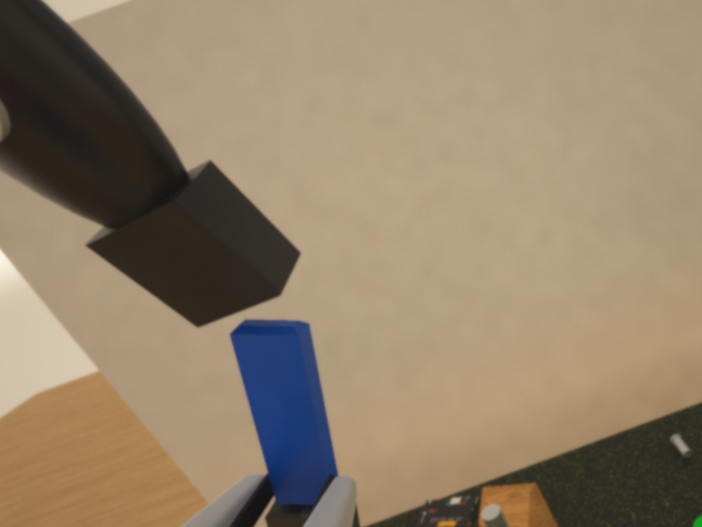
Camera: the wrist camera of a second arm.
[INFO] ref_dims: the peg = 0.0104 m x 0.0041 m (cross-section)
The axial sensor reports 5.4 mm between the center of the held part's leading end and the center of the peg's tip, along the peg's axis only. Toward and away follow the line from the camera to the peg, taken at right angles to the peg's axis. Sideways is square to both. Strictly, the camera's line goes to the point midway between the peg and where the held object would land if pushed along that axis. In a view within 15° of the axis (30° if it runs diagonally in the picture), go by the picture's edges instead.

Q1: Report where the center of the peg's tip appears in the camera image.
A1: (269, 322)

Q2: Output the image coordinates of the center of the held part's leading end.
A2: (250, 290)

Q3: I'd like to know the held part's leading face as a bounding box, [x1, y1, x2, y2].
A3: [196, 252, 303, 329]

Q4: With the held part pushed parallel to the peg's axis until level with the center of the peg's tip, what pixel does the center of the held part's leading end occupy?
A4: (258, 322)

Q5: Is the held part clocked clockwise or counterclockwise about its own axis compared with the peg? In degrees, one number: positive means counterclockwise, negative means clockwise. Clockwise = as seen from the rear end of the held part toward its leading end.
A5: -3

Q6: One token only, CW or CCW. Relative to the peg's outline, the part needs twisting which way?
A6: CCW

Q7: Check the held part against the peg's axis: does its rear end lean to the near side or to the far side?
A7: near side

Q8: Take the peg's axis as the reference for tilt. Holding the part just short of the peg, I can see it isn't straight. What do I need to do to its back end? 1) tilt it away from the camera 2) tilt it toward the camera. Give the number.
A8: 1

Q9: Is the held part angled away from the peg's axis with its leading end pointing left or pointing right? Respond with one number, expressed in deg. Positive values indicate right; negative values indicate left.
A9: 32

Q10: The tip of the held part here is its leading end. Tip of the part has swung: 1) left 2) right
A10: 2
